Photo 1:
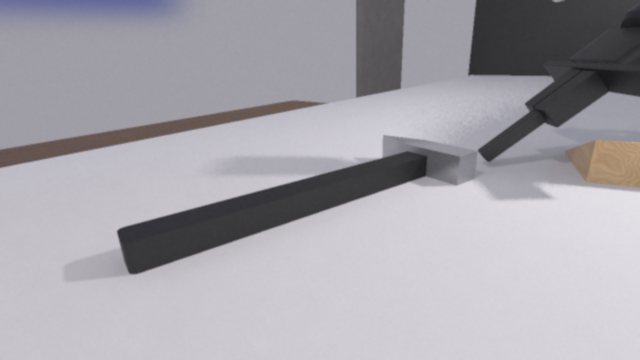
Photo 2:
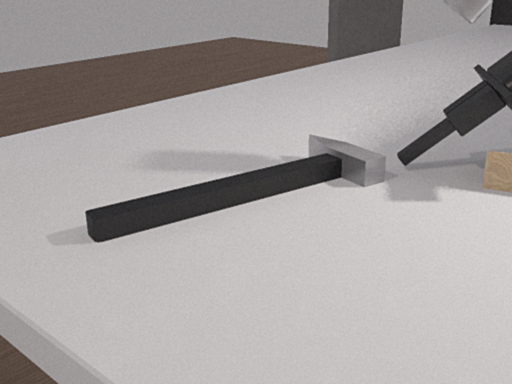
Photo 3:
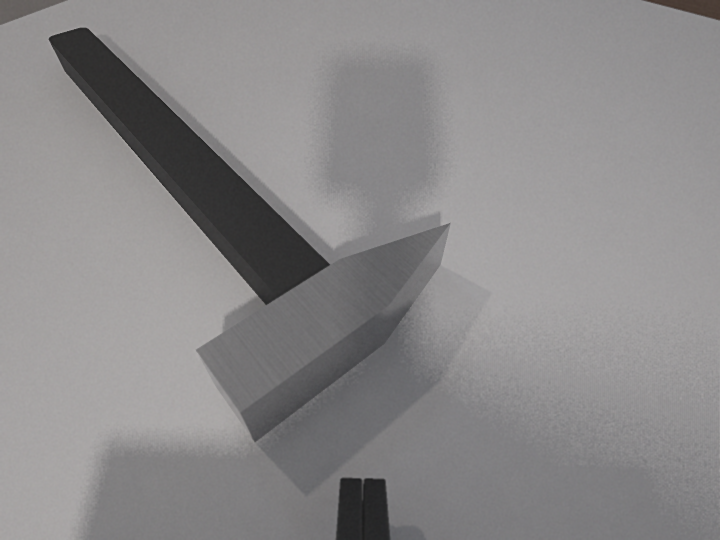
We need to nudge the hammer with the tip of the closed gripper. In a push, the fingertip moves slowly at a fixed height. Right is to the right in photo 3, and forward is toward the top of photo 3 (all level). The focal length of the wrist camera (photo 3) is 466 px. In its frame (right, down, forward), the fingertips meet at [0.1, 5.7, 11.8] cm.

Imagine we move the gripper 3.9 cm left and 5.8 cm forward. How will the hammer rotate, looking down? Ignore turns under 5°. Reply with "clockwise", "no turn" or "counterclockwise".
clockwise

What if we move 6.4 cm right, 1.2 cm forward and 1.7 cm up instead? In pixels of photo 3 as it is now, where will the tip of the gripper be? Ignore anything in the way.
[626, 424]

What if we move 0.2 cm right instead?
[372, 495]

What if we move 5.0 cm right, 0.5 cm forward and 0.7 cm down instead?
[542, 481]

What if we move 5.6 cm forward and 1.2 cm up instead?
[362, 288]

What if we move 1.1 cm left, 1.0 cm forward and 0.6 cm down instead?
[322, 460]
